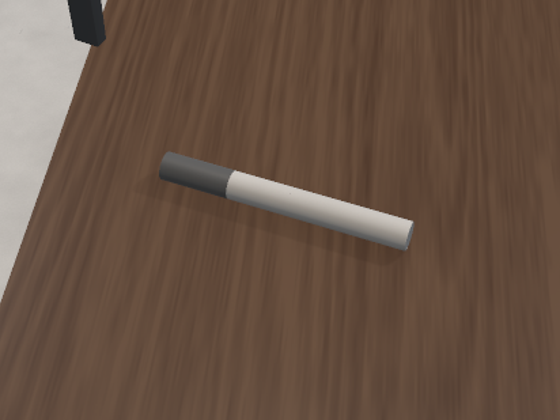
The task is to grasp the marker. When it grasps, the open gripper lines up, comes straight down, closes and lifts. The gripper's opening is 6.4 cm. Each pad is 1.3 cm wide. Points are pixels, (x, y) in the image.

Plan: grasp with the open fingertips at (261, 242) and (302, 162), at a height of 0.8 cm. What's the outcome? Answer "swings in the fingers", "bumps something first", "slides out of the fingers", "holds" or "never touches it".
holds
